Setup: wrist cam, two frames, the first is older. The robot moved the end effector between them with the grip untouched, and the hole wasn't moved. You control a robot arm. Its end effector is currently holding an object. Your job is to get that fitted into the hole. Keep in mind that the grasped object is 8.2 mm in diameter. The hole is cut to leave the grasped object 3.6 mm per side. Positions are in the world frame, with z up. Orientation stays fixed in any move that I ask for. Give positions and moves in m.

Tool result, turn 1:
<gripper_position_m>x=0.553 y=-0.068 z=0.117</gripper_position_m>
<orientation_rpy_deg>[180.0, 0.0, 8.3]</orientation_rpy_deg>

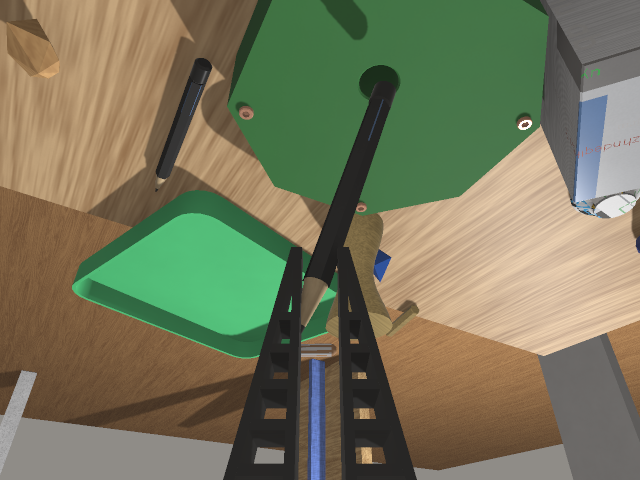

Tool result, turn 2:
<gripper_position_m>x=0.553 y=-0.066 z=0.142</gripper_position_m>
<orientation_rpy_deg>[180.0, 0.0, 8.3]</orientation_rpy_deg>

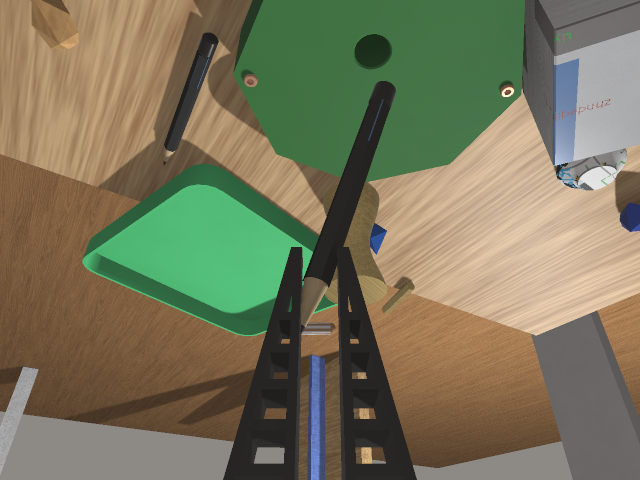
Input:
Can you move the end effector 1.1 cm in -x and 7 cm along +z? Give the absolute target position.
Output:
x=0.542 y=-0.066 z=0.212
